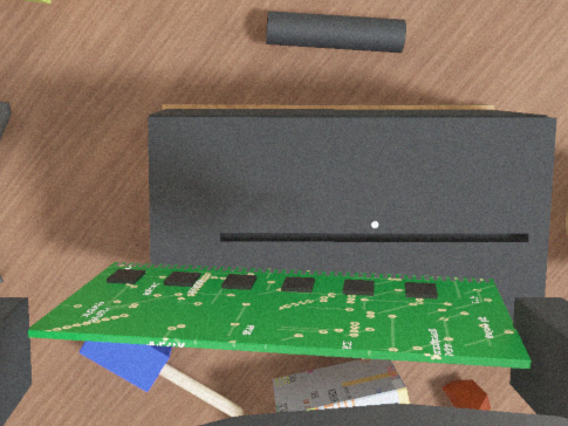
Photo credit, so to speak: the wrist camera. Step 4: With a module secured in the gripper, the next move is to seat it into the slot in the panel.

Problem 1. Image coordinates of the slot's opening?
(374, 237)
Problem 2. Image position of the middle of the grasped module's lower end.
(295, 272)
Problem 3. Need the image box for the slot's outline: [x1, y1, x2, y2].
[224, 232, 524, 242]
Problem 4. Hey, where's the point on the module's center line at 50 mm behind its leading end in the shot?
(267, 341)
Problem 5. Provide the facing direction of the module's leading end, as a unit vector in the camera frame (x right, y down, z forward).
[0.18, -0.20, 0.96]
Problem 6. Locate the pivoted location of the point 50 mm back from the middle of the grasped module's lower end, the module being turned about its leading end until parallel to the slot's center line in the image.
(314, 333)
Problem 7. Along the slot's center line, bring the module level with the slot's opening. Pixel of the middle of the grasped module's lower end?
(284, 236)
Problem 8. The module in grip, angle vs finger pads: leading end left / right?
right
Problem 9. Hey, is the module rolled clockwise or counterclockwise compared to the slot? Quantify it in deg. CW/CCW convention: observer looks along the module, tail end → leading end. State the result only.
0°
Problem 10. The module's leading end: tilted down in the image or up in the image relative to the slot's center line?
up
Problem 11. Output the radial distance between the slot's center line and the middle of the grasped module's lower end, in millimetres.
28.1 mm
